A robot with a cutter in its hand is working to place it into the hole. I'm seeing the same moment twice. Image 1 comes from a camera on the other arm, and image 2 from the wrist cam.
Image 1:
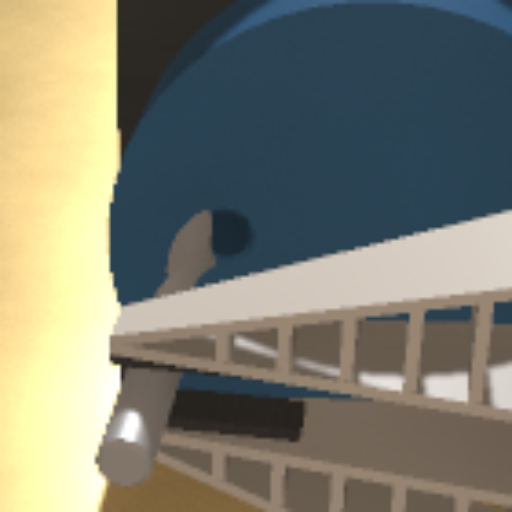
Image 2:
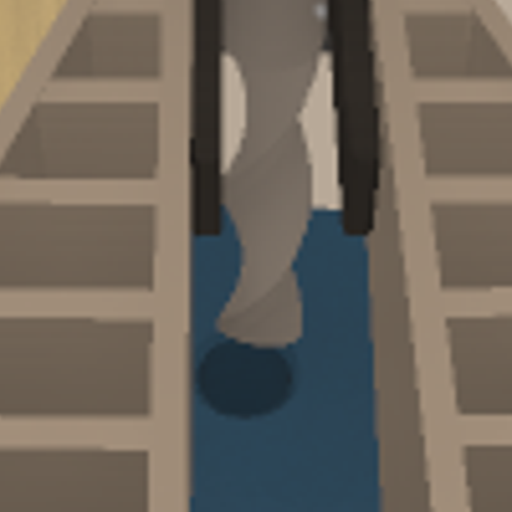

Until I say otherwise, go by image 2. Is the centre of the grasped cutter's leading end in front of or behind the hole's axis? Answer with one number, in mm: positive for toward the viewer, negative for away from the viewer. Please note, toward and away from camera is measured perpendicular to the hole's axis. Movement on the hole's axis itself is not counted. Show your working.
Image 2: leading end at (259, 329), hole at (244, 371)
Image 1: leading end at (201, 230), hole at (224, 235)
Let g be the gap along the axis, d the offset away from image 2's camera, and s the offset to the right in image 2
s ≈ 1.1 mm
In image 2 it looks 3.7 mm out along the axis: 0.54 g + 0.84 d - 0.01 s = 3.7
In image 1 it looks -3.7 mm across the axis (right is positive): -0.98 d - 0.19 s = -3.7
Solving: g = 1.3 mm, d = 3.6 mm
Answer: -3.6
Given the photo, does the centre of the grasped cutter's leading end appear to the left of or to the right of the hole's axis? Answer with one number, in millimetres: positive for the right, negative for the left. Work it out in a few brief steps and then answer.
Leading end at (259, 329), hole at (244, 371)
Gap along the axis ≈ 1.3 mm
Pushed straight in, it lands at (258, 337)
Its miss has a component of 12.9 px to the right
Scale that way ≈ 11.57 px/mm
Offset = 12.9 / 11.57 = 1.1 mm
Answer: 1.1
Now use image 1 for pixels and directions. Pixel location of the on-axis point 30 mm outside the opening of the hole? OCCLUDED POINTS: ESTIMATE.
(195, 330)
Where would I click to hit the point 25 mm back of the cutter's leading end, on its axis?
(175, 308)
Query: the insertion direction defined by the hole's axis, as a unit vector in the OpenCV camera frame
[0.21, -0.51, 0.83]
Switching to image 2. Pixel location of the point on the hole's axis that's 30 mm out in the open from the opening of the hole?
(251, 146)
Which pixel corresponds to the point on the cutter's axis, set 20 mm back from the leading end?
(265, 184)
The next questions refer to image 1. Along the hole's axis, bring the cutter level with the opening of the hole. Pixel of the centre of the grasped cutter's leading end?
(202, 226)
